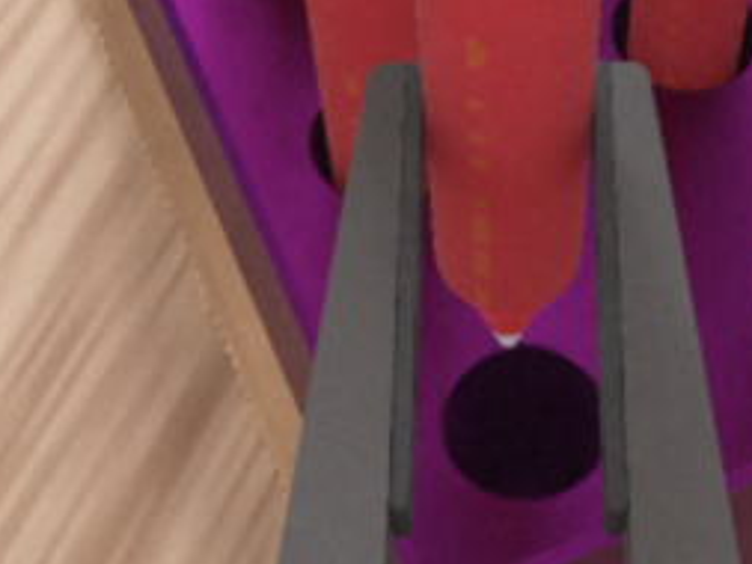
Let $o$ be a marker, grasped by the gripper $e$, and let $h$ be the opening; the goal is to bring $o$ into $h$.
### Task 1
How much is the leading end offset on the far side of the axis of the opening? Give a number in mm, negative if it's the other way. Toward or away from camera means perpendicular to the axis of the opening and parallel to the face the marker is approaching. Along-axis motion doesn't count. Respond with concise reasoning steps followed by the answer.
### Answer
Leading end at (508,340), opening at (525,419)
Gap along the axis ≈ 8.0 mm
Pushed straight in, it lands at (508,377)
Its miss has a component of 42.0 px farther from the camera
Scale that way ≈ 9.45 px/mm
Offset = 42.0 / 9.45 = 4.4 mm
Answer: 4.4
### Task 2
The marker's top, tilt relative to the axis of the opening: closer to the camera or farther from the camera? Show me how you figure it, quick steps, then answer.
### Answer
Leading end at (508,340)
50 mm back along its center line: (508,31)
If it were straight, that would be at (508,13)
The difference has a component of 18.0 px closer to the camera
At about 11.6 px/mm, that's 18.0 / 11.6 = 1.6 mm
Its top leans asin(1.6 / 50) = 2° that way, so its leading end points farther from the camera
Answer: Closer
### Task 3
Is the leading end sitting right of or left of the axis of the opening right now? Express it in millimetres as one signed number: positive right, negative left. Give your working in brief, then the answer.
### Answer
Leading end at (508,340), opening at (525,419)
Gap along the axis ≈ 8.0 mm
Pushed straight in, it lands at (508,377)
Its miss has a component of 18.0 px left
Scale that way ≈ 10.36 px/mm
Offset = 18.0 / 10.36 = 1.7 mm
Answer: -1.7
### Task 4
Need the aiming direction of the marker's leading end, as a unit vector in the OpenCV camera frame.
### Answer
[0.00, 0.50, 0.86]
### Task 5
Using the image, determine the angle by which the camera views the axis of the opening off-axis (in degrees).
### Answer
24 degrees
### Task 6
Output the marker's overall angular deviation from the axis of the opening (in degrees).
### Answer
2 degrees
